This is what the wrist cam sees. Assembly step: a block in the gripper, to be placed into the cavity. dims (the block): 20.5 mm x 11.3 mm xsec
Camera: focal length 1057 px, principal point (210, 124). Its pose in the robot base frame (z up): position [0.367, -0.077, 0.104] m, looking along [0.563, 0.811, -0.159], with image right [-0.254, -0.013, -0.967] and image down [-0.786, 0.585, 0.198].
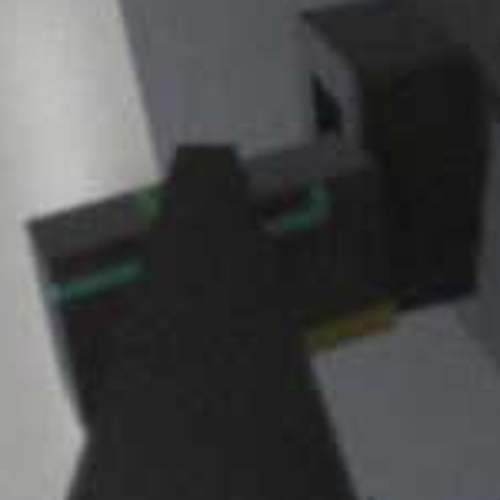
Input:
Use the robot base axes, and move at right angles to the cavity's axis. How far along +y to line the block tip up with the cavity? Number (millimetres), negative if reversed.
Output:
+6.4
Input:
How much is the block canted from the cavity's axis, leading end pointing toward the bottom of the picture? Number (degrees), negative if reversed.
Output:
-4.0
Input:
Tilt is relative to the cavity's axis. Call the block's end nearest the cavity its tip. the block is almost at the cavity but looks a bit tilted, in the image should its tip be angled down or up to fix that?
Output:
its tip should be angled down.
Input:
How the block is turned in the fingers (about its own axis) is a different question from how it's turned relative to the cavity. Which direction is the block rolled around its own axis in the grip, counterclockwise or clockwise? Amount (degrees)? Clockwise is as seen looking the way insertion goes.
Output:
Counterclockwise, 20.9 degrees
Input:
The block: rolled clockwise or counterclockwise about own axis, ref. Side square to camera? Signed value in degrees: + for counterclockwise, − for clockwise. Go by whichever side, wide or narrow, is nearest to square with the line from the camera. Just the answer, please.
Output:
-29.9
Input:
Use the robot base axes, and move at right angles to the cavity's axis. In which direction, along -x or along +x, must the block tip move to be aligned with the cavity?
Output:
+x
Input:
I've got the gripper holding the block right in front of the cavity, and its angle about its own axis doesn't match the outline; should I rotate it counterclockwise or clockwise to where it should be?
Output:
Rotate it 6.2° clockwise.
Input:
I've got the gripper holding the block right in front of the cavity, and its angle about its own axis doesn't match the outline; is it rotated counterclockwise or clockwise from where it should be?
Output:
It's rotated 6.2° counterclockwise from where it should be.
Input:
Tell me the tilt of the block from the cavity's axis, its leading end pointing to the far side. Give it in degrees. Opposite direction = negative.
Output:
+6.8
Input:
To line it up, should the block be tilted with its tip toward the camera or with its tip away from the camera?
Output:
Tilt it 6.8° with its tip toward the camera.
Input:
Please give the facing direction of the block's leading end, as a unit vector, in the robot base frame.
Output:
[0.12, 0.07, -0.99]
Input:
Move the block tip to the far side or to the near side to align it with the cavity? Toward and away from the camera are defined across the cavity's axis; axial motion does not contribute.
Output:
Far side
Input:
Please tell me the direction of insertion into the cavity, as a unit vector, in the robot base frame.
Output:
[0.00, 0.00, -1.00]
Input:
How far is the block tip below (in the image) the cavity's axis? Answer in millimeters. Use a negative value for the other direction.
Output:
+8.3
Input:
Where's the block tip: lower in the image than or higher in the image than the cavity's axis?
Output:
Lower
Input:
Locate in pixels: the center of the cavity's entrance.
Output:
(330, 164)
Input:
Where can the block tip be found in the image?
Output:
(365, 229)
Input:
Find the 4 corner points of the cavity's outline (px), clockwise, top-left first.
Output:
(310, 68), (343, 108), (351, 261), (320, 213)
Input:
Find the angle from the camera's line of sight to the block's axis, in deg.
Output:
67.4 degrees
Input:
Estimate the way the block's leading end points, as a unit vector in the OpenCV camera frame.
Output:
[0.93, -0.25, 0.28]
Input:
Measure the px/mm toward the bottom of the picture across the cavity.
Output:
8.0
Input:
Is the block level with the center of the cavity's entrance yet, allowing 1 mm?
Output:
Yes
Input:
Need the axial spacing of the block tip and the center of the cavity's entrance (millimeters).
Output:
1.0 mm
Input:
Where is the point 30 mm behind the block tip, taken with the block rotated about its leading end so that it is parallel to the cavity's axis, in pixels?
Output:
(104, 288)
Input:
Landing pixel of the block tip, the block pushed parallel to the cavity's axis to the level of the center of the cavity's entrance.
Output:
(373, 227)
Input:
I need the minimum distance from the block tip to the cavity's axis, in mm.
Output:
14.6 mm
